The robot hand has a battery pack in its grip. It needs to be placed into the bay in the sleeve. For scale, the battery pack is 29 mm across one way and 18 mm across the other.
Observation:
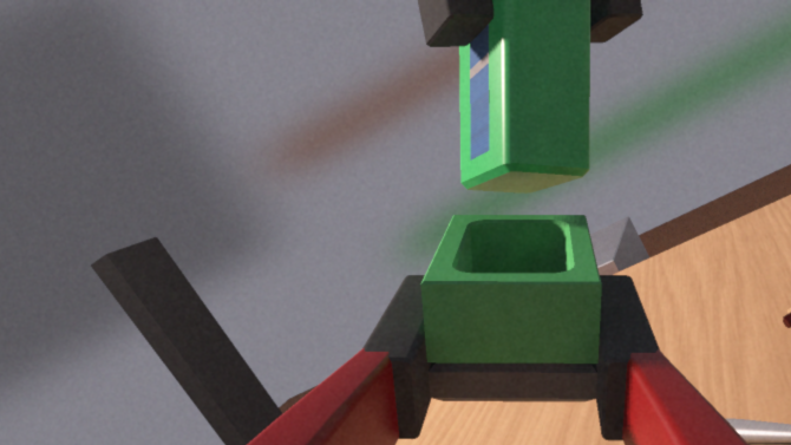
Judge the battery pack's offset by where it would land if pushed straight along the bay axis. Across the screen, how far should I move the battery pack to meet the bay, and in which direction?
1.2 mm to the left
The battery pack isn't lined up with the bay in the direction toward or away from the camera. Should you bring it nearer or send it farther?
Nearer
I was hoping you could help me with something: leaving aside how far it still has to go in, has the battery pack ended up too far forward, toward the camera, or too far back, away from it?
back
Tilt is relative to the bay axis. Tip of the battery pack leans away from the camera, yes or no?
No
